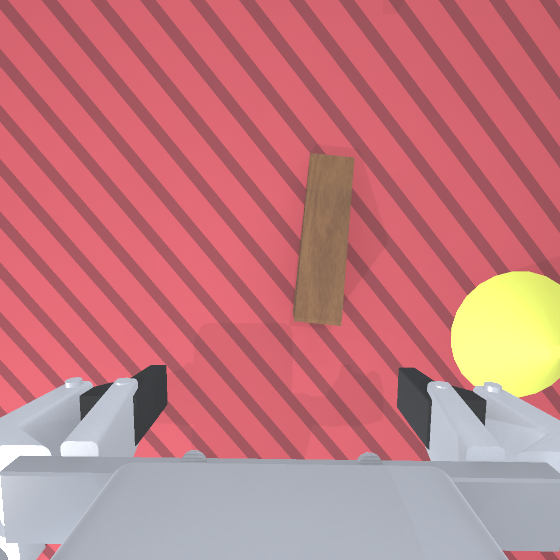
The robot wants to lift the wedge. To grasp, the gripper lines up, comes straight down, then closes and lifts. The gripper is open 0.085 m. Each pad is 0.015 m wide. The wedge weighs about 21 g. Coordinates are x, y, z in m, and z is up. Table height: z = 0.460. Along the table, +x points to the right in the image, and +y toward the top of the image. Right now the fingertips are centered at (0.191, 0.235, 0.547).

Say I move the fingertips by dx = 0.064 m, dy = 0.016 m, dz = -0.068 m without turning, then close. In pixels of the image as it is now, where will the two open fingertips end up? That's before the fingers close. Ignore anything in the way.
(321, 308) and (473, 310)

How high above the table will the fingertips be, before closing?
0.019 m

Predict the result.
A finger hits the wedge on the way in.

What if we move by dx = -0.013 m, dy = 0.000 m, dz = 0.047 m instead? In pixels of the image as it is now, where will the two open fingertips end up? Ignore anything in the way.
(42, 468) and (410, 473)
